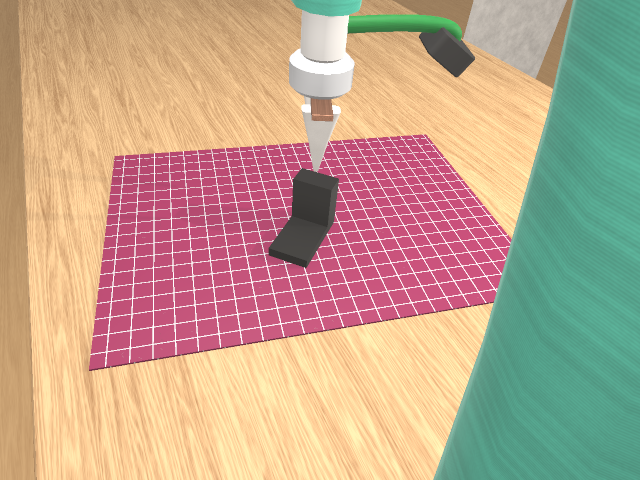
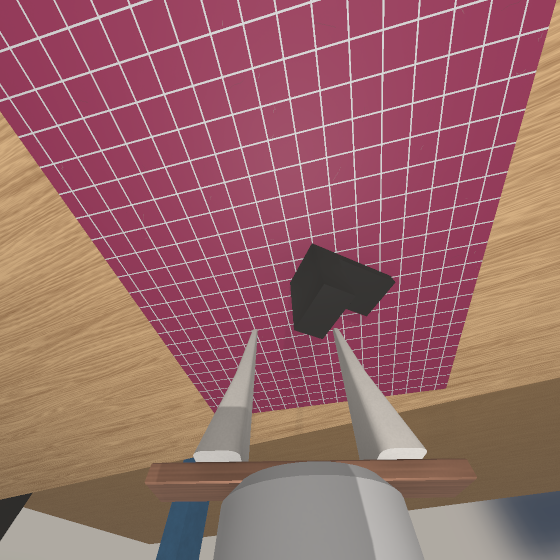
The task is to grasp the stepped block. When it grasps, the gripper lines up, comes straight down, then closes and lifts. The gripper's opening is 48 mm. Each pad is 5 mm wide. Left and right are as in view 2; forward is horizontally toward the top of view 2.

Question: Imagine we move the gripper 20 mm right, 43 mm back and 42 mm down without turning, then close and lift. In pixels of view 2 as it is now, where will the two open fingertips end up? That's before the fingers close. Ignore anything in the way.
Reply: (285, 331) and (339, 330)

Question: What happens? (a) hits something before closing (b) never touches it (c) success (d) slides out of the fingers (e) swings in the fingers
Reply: b
